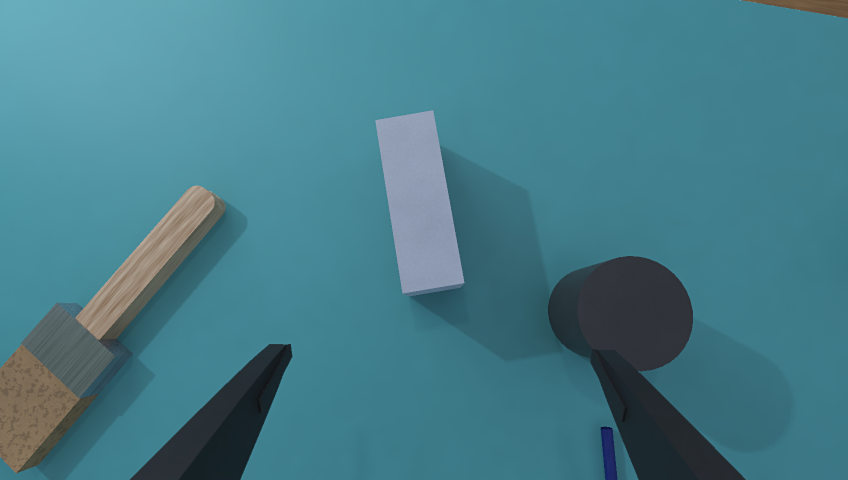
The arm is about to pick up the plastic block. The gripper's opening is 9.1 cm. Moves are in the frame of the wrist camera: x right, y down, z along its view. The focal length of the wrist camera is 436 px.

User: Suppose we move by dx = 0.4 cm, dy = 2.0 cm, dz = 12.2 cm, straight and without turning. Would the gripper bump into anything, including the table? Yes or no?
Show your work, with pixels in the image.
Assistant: Path of the gripper's tip: (439, 352) to (439, 332)
Height above the table: 9.7 cm to -2.7 cm
After 9.7 cm, a finger hits the table at (528, 340).
Answer: Yes

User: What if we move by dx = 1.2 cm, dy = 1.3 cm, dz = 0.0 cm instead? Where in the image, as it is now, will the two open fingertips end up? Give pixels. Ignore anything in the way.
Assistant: (329, 392) and (630, 399)

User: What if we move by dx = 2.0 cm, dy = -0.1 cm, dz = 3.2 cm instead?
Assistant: (368, 326) and (610, 330)

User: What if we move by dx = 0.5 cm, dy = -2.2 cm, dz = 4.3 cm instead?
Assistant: (336, 268) and (561, 270)

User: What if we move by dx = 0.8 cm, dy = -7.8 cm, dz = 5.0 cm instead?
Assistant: (346, 137) and (564, 136)

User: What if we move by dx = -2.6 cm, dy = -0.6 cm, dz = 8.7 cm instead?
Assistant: (291, 295) and (471, 298)

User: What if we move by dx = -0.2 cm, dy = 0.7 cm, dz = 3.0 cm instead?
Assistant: (309, 348) and (553, 353)

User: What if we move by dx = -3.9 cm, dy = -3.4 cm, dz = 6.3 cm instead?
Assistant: (247, 239) and (448, 241)

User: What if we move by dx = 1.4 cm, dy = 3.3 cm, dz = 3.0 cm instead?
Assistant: (353, 416) and (597, 422)
